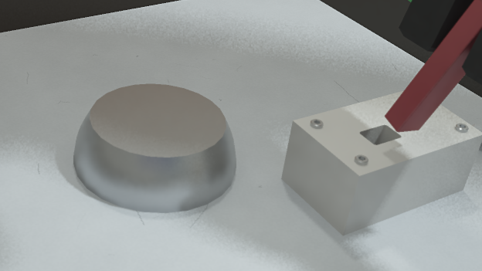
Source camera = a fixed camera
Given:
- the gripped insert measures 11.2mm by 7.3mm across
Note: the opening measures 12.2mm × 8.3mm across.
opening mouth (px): (380, 134)
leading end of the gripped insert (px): (401, 122)
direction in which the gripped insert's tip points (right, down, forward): [-0.42, 0.64, 0.64]
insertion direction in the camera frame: [-0.12, 0.78, 0.61]
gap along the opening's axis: 0.009 m
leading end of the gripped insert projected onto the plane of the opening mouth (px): (395, 145)
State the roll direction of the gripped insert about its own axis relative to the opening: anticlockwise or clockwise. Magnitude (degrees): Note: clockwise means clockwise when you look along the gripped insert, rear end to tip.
0.0°
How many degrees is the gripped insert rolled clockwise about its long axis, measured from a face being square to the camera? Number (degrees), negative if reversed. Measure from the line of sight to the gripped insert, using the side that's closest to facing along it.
27.0
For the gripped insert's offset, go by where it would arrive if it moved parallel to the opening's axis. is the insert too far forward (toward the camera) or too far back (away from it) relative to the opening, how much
too far forward, 4 mm
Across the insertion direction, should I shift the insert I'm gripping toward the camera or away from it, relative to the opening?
I should shift it away from the camera.
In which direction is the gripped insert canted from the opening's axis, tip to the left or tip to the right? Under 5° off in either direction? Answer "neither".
left
